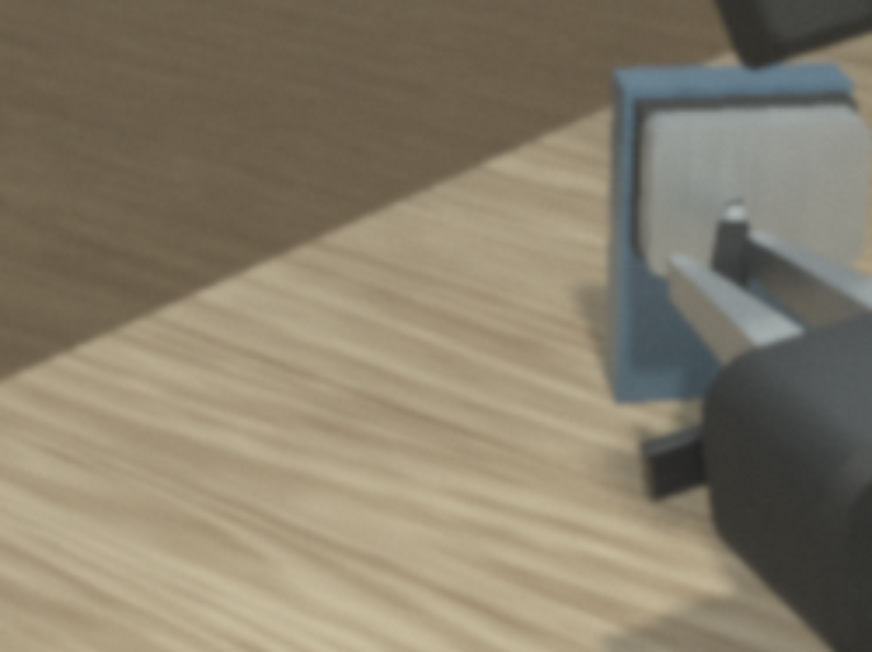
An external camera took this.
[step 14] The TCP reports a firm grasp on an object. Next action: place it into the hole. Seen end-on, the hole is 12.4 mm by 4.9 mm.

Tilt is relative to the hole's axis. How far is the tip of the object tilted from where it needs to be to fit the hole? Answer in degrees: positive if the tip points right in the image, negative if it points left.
+18°
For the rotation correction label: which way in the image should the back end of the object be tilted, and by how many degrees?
Right, 18°
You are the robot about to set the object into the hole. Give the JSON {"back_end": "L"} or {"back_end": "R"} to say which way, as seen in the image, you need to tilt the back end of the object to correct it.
{"back_end": "R"}
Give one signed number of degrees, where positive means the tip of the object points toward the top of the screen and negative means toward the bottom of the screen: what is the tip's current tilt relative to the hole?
4
